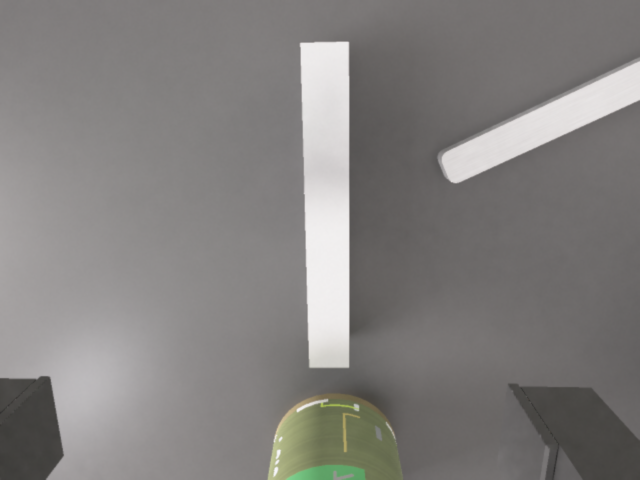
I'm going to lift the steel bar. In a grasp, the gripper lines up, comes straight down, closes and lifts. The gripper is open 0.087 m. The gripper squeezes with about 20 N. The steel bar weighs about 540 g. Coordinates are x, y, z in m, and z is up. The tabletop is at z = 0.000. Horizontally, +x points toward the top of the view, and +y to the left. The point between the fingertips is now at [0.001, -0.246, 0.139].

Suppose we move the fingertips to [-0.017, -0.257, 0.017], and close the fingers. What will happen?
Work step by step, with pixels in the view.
Open fingertips: [237, 281] and [430, 283]
Their height above the table: 0.017 m
Way in: clear.
The fingers overlap it by 0.011 m from their tips.
Width at the pads: 0.017 m
Once gripped, the pads press on it head-on.
Weight: about 540 g
Center of mass: [327, 212], 0.032 m horizontally from the middle of where it's gripped
The pads can hold that.
Answer: It's held firmly, and lifts cleanly.

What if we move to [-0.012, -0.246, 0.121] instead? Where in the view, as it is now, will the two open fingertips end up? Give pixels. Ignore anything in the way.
[106, 416] and [470, 422]

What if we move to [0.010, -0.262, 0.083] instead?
[207, 274] and [496, 277]

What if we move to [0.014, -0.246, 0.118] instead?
[98, 310] and [476, 315]

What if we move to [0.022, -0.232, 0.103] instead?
[70, 259] and [408, 262]

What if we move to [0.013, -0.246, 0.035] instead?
[197, 226] and [414, 228]

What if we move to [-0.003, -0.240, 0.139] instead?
[31, 430] and [468, 437]

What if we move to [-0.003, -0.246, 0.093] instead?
[147, 326] and [445, 330]
